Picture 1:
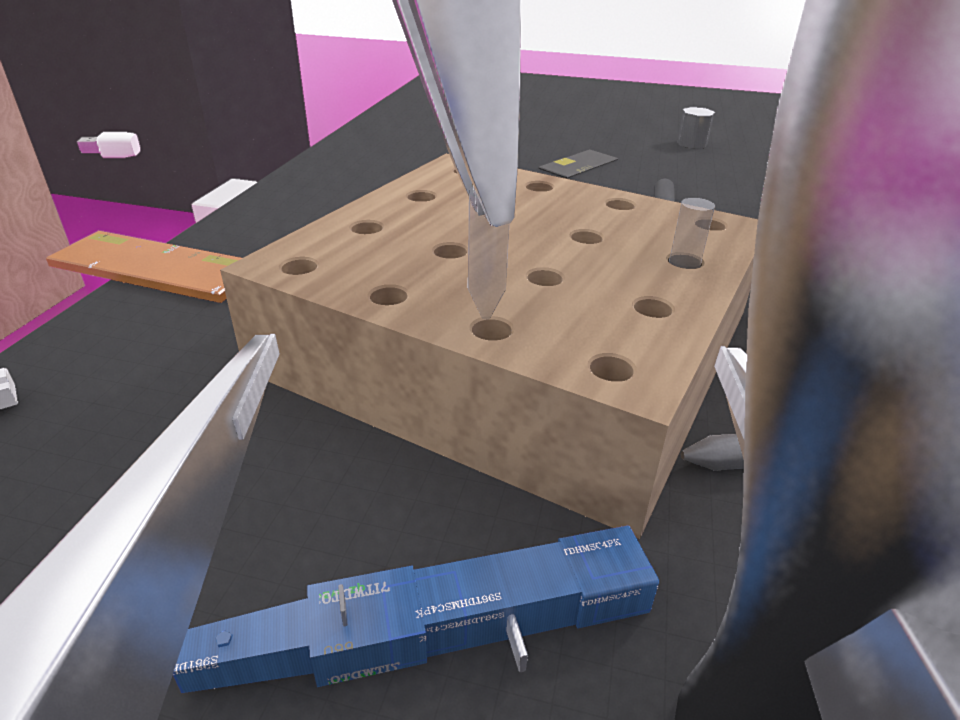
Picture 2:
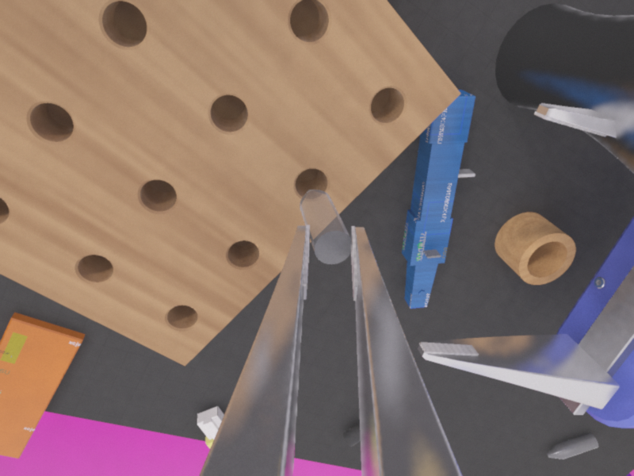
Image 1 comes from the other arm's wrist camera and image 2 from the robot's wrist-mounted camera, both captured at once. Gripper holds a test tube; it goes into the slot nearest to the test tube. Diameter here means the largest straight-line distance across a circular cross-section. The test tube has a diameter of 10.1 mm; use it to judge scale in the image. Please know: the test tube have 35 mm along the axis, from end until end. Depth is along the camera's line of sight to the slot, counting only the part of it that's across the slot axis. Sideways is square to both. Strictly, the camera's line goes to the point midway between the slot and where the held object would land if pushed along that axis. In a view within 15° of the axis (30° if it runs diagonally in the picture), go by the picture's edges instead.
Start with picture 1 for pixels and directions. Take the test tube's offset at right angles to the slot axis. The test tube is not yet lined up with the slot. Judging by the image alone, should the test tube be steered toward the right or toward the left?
Toward the right

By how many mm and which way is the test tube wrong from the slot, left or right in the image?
2 mm left

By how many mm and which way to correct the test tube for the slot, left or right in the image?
2 mm right
